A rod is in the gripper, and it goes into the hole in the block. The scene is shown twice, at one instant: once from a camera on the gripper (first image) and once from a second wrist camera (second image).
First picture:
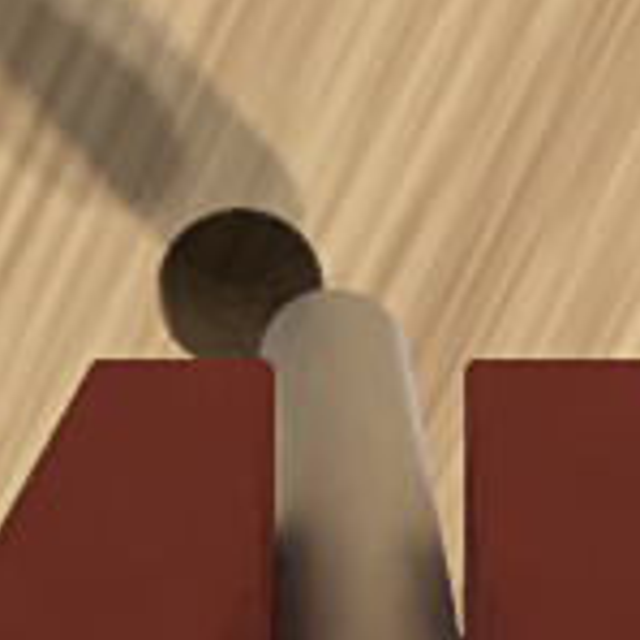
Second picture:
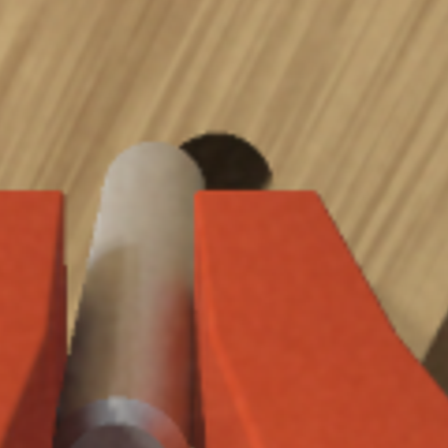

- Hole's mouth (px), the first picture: x=240, y=290
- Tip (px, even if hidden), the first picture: x=333, y=354
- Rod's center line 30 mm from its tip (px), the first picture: x=357, y=566
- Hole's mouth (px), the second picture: x=216, y=187
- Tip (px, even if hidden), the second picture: x=154, y=186
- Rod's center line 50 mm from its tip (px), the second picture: x=123, y=433
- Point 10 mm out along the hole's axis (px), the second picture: x=215, y=224
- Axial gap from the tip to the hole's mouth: 6.1 mm
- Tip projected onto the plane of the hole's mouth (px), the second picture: x=157, y=165
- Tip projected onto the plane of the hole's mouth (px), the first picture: x=329, y=321
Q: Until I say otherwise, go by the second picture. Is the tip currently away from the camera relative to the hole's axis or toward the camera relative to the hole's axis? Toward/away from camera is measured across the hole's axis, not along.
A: Toward
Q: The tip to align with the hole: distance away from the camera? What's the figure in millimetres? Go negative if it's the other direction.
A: 1.4
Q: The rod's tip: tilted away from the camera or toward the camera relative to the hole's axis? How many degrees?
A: Away, 1°
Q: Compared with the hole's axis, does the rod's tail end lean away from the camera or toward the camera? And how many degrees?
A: Toward, 1°
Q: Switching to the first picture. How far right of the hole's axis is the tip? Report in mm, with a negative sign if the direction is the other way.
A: 4.5
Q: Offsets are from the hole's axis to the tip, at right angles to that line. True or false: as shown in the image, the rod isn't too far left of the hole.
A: True
